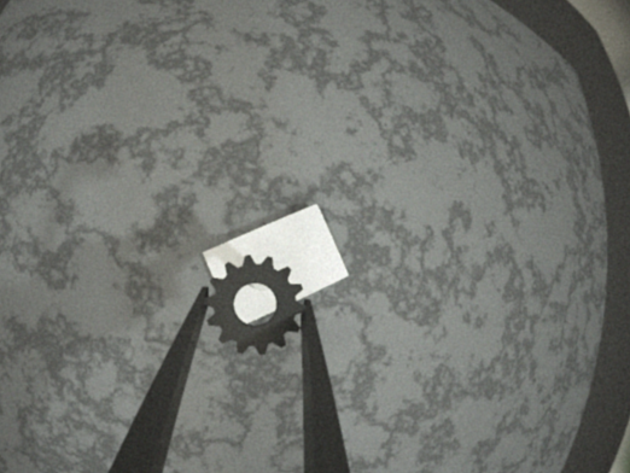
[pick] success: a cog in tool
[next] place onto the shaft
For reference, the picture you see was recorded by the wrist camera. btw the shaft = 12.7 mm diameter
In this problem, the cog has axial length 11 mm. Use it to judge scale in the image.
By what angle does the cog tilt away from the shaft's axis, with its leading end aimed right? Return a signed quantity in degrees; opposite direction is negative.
+5
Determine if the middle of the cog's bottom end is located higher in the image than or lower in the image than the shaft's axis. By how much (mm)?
Lower, 10.1 mm
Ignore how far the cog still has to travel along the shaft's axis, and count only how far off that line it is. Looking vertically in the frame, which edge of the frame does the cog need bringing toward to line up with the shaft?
The top edge
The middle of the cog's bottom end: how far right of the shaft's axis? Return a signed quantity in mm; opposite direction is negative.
-7.1
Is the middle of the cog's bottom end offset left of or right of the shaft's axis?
Left
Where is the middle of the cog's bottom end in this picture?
(255, 304)
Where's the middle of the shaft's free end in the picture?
(262, 278)
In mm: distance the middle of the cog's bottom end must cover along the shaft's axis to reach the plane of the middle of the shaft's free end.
Hard to tell when looking along the axis: roughly 24 to 41 mm. A side view would settle it.
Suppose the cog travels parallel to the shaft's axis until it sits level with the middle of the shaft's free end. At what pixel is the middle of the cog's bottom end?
(248, 298)
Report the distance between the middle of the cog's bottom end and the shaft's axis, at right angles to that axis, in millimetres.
12.3 mm
